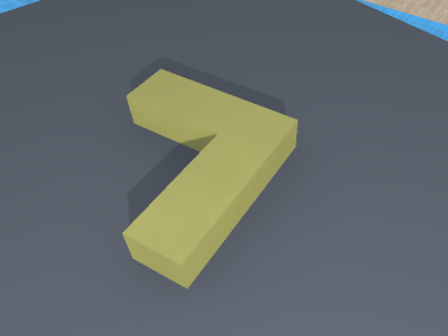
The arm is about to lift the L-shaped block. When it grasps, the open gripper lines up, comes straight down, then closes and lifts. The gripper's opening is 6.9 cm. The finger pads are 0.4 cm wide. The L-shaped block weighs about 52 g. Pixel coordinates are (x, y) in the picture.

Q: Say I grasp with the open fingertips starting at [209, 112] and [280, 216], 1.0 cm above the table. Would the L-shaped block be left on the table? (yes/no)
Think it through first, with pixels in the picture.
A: Way in: a finger hits the L-shaped block at [209, 99].
Answer: yes
